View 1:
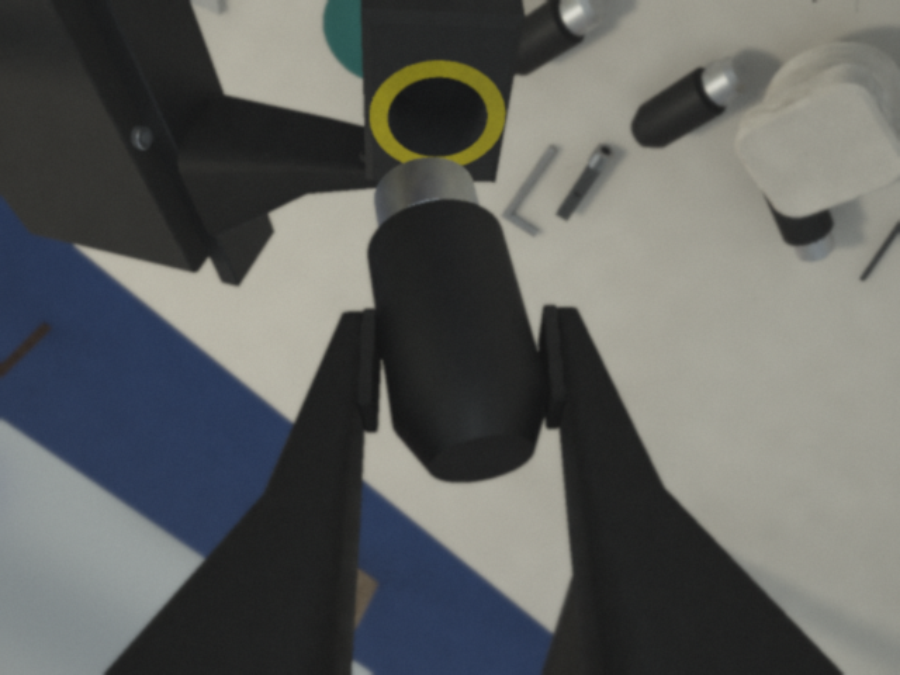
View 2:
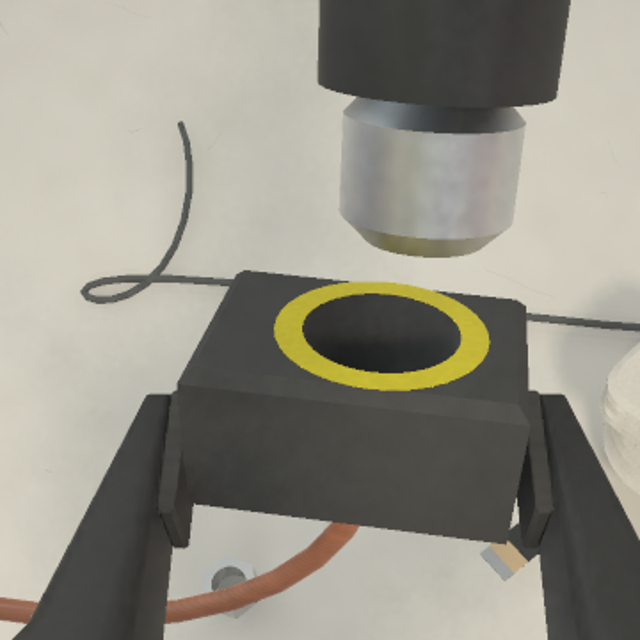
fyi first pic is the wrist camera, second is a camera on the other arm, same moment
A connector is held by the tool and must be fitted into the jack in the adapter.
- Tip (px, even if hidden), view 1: (422, 185)
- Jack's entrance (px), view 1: (437, 119)
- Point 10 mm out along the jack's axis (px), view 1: (439, 160)
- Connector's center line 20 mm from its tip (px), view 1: (442, 279)
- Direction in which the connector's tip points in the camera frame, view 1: [-0.17, -0.82, 0.55]
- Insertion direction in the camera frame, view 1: [-0.04, -0.84, 0.54]
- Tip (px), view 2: (423, 239)
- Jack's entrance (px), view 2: (381, 330)
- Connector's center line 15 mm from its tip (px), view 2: (437, 75)
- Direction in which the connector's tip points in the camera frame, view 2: [-0.05, 0.88, 0.47]
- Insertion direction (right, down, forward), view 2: [-0.05, 0.81, 0.58]
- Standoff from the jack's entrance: 12.3 mm
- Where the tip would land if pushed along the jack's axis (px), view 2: (412, 347)
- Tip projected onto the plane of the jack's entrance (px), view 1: (420, 134)
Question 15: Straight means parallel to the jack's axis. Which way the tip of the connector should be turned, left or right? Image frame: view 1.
It should be turned to the right.
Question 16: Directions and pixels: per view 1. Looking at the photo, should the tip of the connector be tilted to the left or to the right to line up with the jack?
To the right.
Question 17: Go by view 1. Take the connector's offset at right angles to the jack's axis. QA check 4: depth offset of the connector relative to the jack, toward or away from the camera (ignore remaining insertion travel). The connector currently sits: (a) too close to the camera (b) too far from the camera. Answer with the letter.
b
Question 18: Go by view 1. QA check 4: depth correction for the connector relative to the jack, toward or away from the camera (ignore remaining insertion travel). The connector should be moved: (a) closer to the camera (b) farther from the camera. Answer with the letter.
a
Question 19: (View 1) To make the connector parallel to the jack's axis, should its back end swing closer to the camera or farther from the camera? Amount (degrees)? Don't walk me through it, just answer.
0.6° farther
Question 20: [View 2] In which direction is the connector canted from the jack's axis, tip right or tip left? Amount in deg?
0.8° right
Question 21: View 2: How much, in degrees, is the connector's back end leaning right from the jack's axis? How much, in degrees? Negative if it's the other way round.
-0.8
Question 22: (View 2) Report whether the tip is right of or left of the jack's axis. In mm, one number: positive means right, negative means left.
3.4
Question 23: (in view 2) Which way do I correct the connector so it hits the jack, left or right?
left
